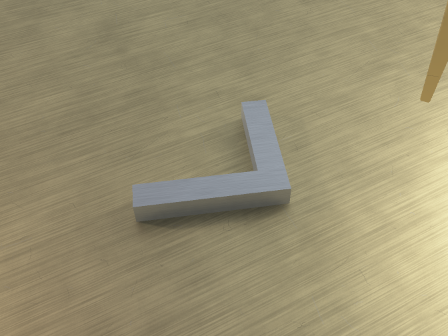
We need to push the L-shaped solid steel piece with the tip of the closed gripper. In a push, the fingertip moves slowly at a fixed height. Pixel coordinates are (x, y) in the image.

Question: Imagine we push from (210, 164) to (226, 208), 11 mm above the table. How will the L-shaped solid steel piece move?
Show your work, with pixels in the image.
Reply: In the image, it goes mostly down.
The center of mass is at (233, 170).
The push's line passes left of the center of mass.
Pushing down, left of the center of mass, turns it counterclockwise.
Answer: It slides, and turns counterclockwise by about 20° (seen from above).
